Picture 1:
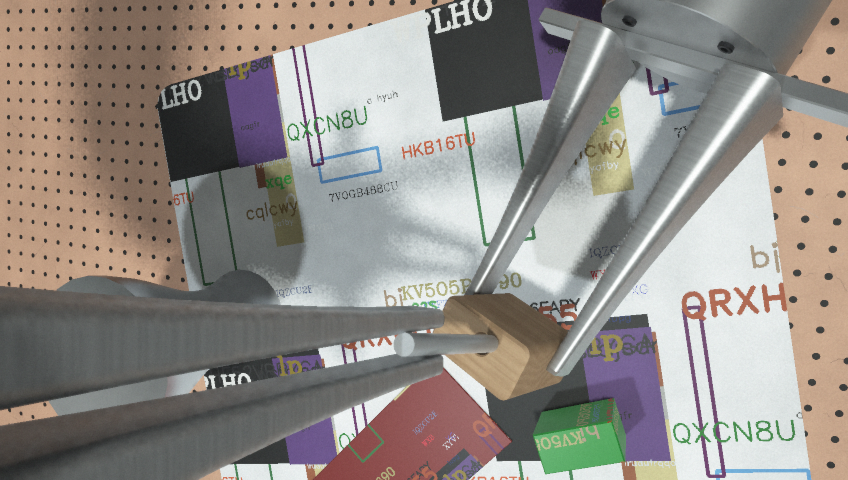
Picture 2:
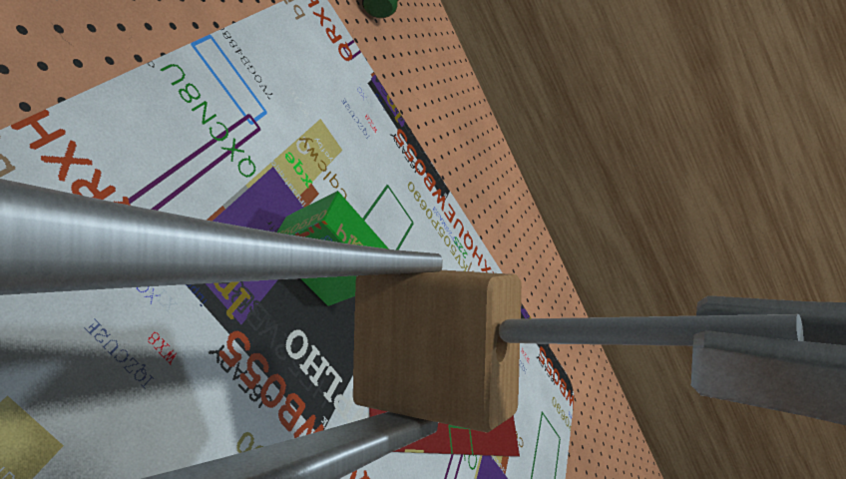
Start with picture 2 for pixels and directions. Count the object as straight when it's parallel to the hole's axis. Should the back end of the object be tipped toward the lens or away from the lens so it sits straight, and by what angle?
Away from the lens, 12°

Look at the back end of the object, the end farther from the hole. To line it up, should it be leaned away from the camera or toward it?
Away

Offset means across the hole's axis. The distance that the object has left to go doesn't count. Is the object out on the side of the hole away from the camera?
No

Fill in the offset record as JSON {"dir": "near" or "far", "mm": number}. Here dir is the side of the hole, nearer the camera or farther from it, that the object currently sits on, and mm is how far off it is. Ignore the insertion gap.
{"dir": "near", "mm": 4}

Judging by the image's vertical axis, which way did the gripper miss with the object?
Up

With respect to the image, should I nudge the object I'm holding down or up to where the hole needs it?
down

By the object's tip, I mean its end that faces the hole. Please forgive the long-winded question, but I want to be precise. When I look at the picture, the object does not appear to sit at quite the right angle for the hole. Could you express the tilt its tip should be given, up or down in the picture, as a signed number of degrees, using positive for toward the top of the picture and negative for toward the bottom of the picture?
+5°

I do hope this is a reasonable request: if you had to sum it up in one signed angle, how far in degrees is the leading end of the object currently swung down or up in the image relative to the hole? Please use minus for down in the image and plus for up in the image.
-5°

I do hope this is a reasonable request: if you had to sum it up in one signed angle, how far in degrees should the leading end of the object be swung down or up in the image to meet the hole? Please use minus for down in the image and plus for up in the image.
+5°
